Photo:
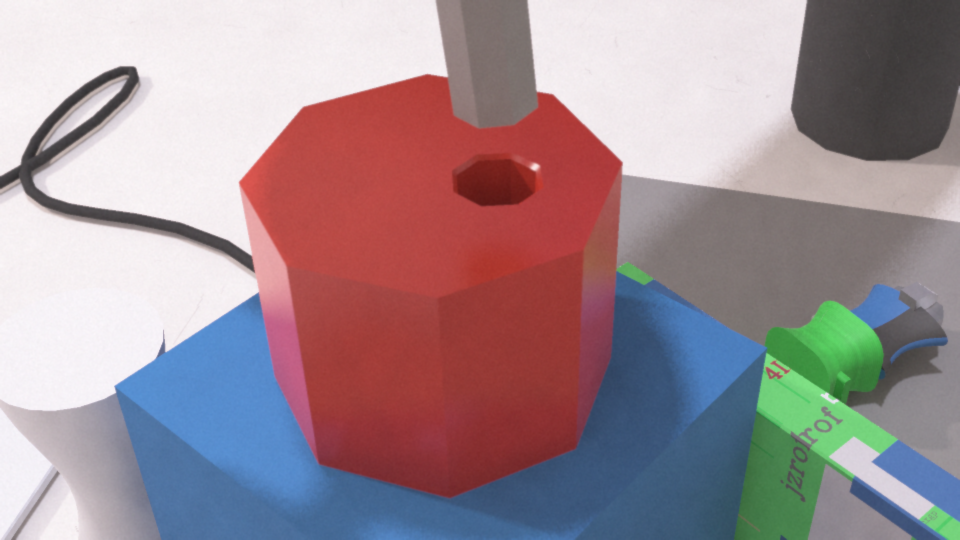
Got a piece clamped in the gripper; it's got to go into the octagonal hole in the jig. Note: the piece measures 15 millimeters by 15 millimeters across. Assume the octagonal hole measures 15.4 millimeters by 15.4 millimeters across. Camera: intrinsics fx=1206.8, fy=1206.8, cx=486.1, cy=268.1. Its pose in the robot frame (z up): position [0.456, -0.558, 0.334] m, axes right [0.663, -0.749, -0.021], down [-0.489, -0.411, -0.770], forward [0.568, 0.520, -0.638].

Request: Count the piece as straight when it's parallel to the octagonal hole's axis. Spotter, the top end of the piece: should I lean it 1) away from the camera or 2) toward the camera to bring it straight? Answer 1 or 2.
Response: 1

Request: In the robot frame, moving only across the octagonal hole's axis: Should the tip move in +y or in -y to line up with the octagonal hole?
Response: +y

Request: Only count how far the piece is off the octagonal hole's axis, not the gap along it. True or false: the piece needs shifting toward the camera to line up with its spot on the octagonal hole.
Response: False

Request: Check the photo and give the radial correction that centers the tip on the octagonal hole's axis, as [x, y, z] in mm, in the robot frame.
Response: [2.2, 1.9, 0.0]

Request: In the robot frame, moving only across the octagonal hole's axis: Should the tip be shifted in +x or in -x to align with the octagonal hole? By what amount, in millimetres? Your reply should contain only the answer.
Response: +x, 2 mm

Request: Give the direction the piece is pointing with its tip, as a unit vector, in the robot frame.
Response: [0.12, -0.01, -0.99]

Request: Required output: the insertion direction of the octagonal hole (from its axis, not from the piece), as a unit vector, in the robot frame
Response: [0.00, 0.00, -1.00]

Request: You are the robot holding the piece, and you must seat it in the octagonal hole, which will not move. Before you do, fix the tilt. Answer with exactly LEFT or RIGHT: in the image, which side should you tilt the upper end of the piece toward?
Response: RIGHT

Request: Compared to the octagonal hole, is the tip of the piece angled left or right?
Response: Right.
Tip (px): (495, 100)
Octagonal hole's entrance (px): (497, 178)
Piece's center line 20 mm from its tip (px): (483, 4)
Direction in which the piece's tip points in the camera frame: [0.11, 0.71, 0.70]
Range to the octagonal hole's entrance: 23.1 cm
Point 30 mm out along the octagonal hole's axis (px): (494, 38)
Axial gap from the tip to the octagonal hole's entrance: 19 mm
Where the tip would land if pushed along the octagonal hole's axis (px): (497, 187)
